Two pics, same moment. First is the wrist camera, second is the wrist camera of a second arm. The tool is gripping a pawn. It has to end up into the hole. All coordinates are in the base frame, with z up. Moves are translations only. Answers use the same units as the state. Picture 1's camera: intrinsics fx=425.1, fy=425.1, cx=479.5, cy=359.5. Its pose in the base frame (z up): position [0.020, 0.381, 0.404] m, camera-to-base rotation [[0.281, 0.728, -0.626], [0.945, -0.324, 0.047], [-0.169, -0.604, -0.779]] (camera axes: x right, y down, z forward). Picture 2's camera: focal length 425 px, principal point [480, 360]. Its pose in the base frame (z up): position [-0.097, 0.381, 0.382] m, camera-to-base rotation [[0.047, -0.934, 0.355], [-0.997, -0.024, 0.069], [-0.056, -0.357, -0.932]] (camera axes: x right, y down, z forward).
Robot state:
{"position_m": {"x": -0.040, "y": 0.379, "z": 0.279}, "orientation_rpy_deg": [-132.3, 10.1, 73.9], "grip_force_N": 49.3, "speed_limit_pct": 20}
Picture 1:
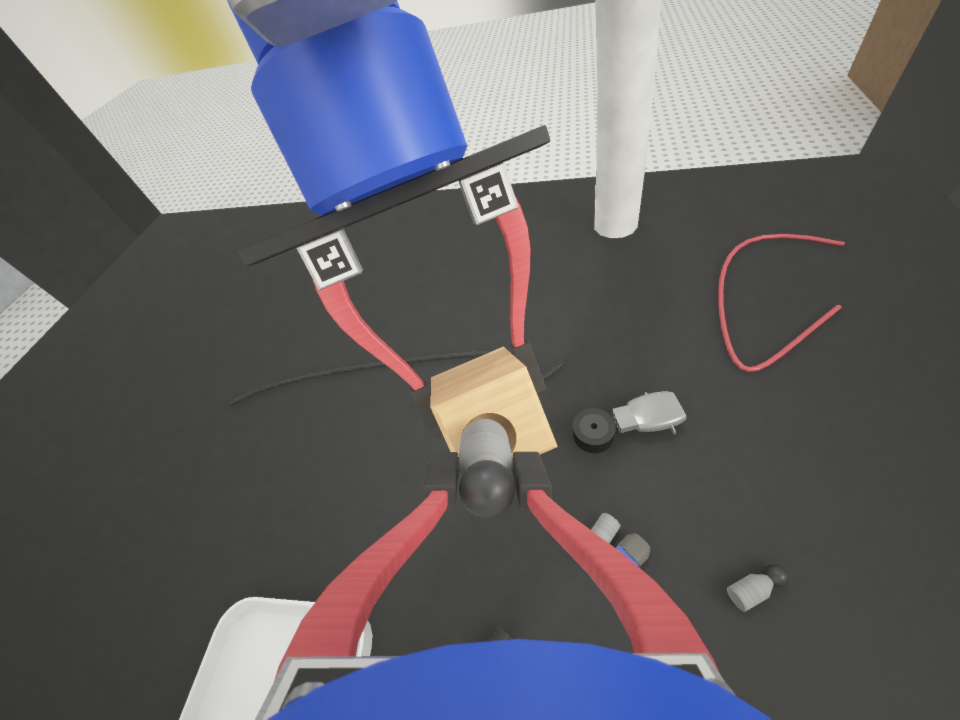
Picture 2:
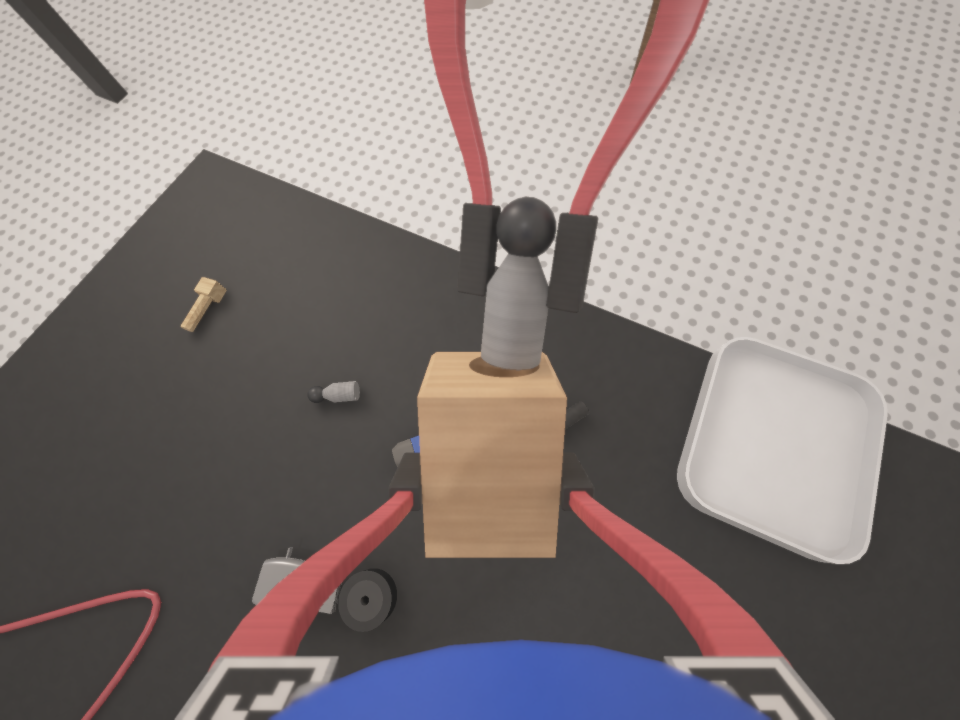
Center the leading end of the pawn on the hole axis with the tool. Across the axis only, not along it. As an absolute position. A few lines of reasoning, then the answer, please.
Now at {"x": -0.040, "y": 0.379, "z": 0.279}
Move by {"x": 0.001, "y": 0.002, "z": -0.001}
x: -0.040 + 0.001 = -0.039
y: 0.379 + 0.002 = 0.381
z: 0.279 - 0.001 = 0.278
Answer: {"x": -0.039, "y": 0.381, "z": 0.278}
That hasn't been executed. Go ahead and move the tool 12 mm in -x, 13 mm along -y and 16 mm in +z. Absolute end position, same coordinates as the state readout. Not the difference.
{"x": -0.052, "y": 0.366, "z": 0.295}
